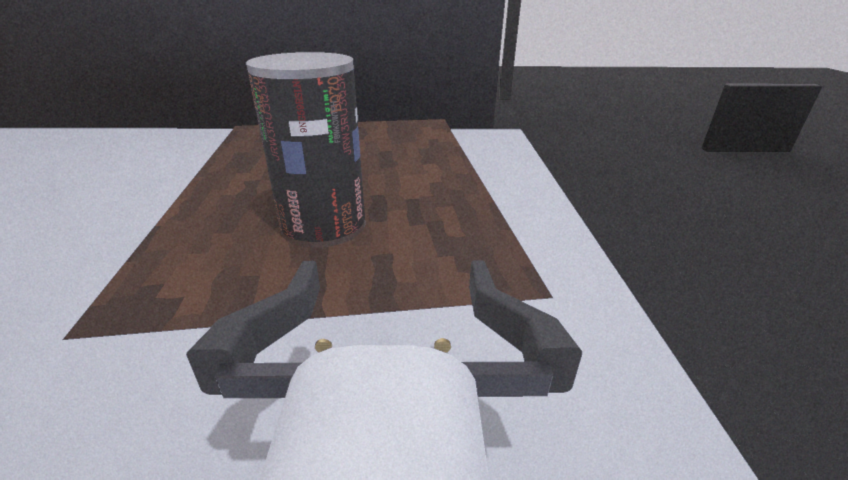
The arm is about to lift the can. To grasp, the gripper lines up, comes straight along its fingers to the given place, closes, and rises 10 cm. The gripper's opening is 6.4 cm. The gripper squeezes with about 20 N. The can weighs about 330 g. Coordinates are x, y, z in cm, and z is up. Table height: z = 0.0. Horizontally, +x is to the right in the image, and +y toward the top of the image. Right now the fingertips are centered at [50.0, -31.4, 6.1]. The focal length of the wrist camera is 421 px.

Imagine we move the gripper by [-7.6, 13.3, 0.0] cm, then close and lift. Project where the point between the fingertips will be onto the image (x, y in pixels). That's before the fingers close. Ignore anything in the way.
[295, 158]

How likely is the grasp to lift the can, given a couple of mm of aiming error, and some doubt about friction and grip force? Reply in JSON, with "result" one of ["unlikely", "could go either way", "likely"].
{"result": "unlikely"}
